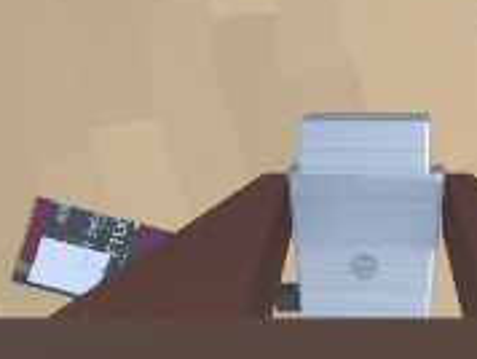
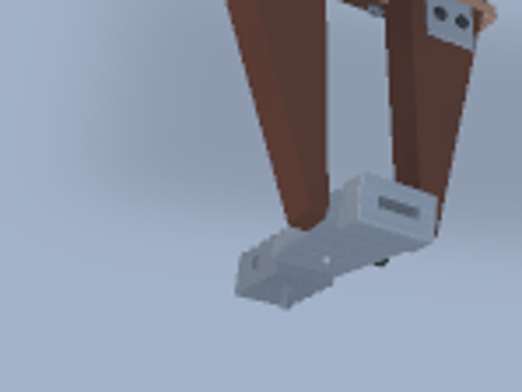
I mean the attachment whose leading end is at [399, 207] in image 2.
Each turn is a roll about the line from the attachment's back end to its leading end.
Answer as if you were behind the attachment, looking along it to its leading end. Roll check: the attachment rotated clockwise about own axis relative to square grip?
no

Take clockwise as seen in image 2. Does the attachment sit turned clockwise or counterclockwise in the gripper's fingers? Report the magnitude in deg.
clockwise, 4 degrees

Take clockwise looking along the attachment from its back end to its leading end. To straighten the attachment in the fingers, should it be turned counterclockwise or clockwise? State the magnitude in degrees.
clockwise, 4 degrees
